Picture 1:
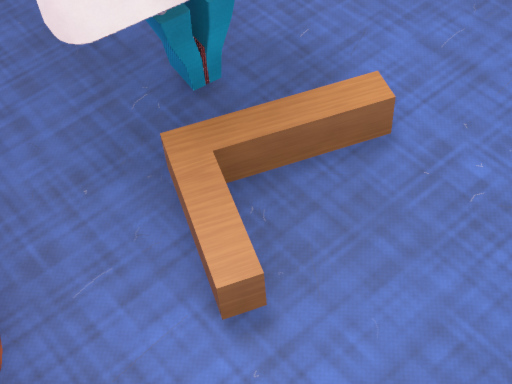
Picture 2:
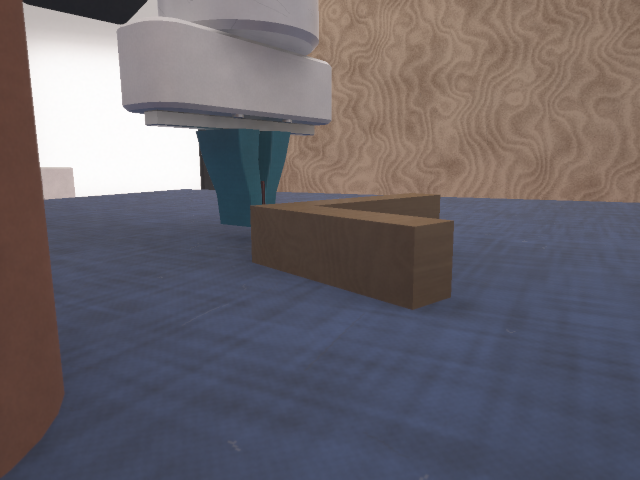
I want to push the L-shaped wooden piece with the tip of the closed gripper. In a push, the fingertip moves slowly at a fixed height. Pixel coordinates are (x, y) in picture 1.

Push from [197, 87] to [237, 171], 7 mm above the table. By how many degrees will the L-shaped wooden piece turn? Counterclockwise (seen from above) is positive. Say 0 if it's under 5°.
14
